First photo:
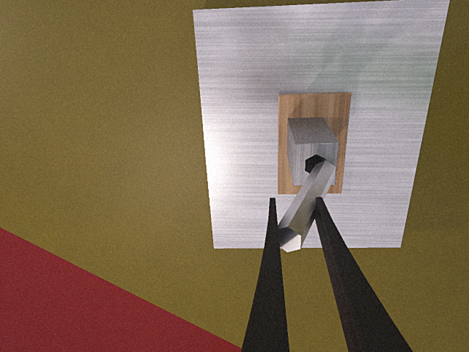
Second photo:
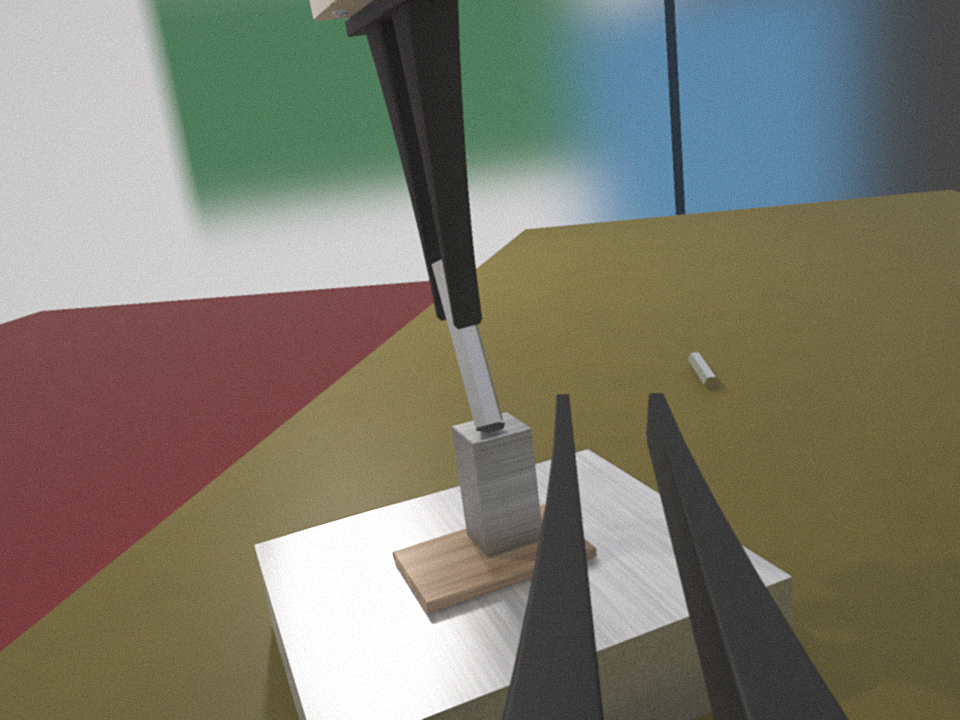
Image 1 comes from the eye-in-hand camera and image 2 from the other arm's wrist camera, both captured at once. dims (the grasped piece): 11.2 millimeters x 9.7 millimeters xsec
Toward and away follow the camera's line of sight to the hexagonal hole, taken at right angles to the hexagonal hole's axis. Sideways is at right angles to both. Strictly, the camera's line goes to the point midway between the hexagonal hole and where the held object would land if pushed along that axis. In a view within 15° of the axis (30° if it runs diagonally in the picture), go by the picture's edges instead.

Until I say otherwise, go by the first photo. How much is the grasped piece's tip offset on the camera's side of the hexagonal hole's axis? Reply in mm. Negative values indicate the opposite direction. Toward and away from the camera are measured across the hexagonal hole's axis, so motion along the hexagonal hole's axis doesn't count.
-3.3

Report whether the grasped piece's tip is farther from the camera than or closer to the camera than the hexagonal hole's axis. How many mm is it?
3.3 mm farther
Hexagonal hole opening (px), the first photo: (315, 165)
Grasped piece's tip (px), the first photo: (325, 170)
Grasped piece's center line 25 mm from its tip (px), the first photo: (312, 192)
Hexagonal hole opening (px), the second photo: (490, 426)
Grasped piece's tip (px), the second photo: (489, 424)
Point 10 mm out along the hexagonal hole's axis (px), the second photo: (487, 401)
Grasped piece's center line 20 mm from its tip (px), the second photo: (475, 371)
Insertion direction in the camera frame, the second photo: [0.12, 0.95, 0.28]
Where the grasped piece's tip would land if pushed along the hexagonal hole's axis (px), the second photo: (490, 431)
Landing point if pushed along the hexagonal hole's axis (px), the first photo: (324, 168)

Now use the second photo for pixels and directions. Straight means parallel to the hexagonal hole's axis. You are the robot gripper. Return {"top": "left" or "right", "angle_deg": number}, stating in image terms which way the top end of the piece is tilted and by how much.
{"top": "left", "angle_deg": 8}
